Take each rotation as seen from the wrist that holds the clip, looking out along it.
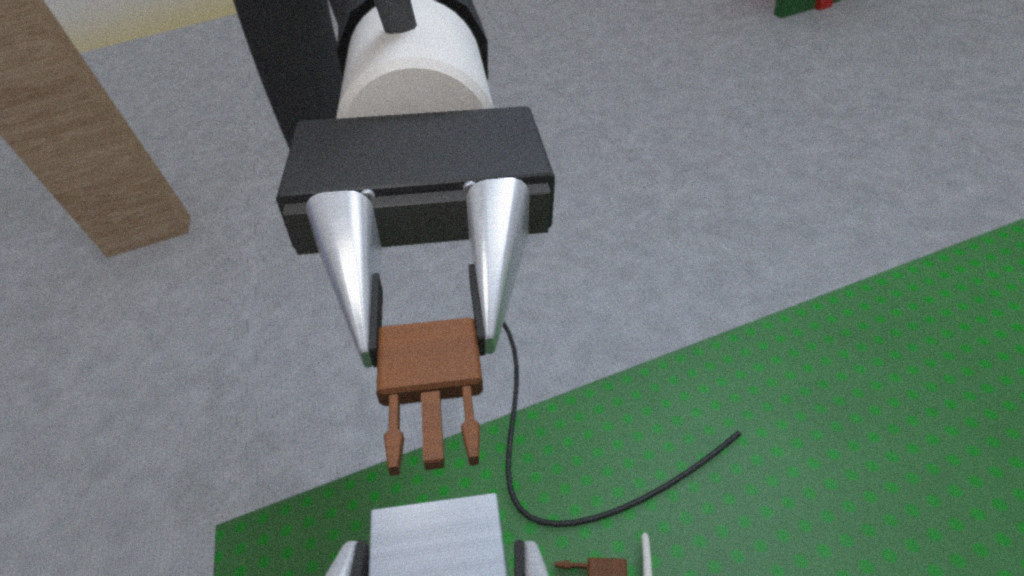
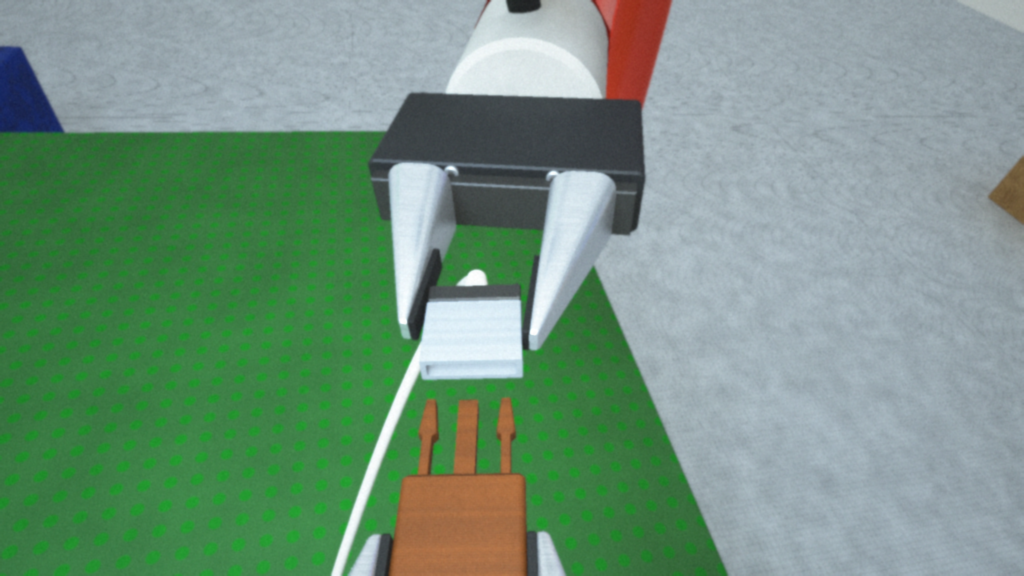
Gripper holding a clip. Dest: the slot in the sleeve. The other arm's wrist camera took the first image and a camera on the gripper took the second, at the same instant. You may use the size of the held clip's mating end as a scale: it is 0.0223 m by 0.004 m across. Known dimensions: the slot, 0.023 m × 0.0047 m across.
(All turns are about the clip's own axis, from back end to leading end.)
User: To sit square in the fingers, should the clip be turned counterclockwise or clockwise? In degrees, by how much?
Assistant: 0°

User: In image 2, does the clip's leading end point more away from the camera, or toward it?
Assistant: away
